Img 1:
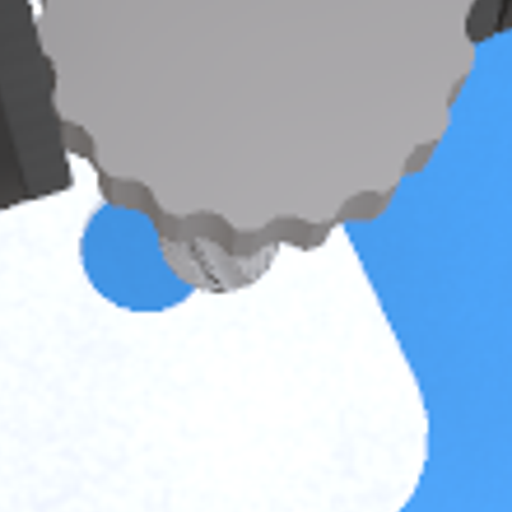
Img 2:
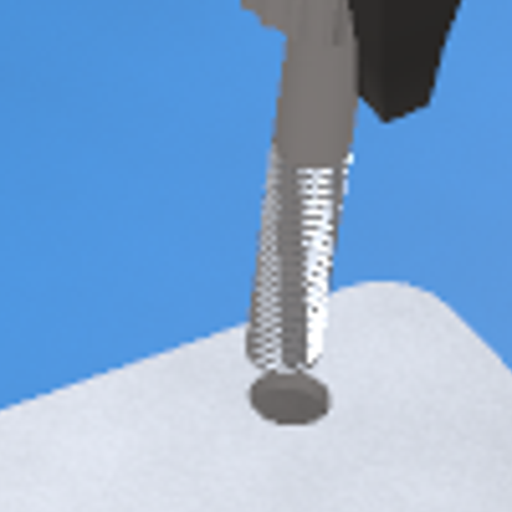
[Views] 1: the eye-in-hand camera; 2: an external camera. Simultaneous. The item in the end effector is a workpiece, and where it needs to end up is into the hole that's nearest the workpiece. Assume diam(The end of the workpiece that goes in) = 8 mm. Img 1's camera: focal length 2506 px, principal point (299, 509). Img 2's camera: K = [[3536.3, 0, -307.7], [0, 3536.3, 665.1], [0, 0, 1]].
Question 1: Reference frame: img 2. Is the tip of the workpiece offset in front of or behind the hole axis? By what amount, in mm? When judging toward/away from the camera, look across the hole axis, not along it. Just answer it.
4 mm behind

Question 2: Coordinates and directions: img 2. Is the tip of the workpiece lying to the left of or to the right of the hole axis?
Left

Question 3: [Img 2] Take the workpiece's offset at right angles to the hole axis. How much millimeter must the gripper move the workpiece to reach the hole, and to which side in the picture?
2 mm to the right
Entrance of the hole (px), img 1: (145, 247)
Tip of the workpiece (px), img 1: (218, 233)
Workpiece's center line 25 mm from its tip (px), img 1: (232, 149)
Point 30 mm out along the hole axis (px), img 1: (146, 147)
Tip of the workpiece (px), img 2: (281, 351)
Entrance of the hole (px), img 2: (289, 398)
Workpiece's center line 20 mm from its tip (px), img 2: (303, 202)
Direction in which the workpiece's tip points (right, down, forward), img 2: [0.01, 0.68, 0.73]
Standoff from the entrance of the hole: 2 mm
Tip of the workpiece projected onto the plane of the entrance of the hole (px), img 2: (279, 368)
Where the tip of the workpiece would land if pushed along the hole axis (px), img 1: (217, 240)
